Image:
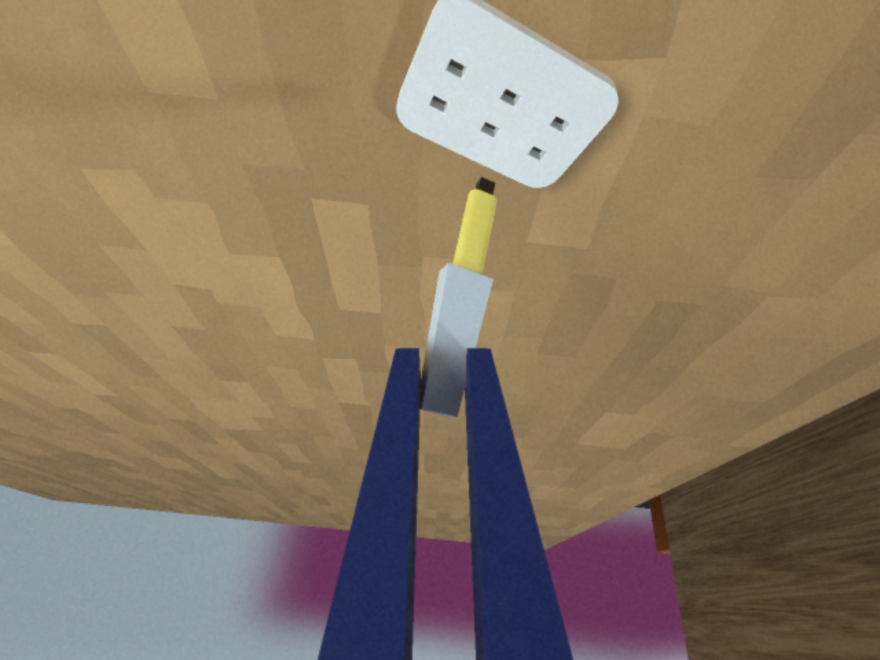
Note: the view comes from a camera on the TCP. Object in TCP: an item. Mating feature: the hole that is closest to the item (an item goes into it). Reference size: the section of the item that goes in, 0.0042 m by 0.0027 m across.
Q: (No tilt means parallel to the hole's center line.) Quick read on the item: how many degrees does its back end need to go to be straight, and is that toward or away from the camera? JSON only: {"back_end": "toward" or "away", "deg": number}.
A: {"back_end": "toward", "deg": 16}
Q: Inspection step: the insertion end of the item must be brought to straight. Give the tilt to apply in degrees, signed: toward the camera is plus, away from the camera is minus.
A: -16°
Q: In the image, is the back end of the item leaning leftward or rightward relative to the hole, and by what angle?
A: Leftward, 8°
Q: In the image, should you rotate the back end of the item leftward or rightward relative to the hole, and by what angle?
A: Rightward, 8°
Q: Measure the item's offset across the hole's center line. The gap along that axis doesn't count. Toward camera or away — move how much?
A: 2.1 mm away from the camera.
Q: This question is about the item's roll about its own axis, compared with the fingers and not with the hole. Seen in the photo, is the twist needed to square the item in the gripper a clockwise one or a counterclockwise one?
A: It's a counterclockwise twist.
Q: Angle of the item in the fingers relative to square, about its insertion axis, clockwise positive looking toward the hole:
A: +21°
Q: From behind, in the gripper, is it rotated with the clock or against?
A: with
